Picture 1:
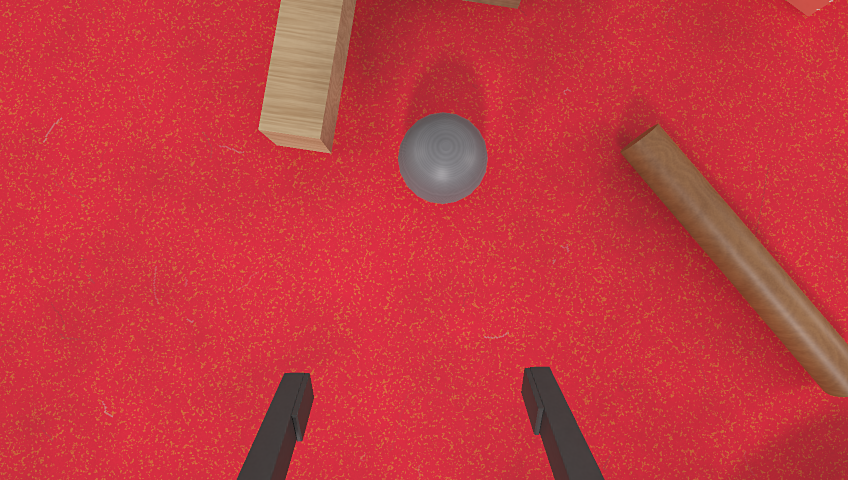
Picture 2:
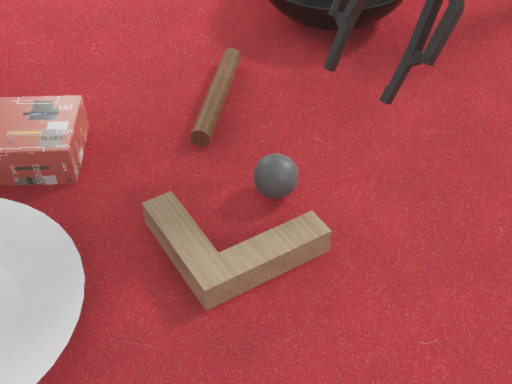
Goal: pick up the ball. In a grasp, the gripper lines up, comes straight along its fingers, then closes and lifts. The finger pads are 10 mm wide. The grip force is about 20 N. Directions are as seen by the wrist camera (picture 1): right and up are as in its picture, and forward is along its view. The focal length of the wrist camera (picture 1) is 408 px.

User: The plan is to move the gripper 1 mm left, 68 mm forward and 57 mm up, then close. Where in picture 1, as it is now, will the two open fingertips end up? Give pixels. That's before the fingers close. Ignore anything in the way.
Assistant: (352, 203) and (483, 201)

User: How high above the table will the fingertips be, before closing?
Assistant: 23 mm

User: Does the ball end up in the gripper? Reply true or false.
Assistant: false
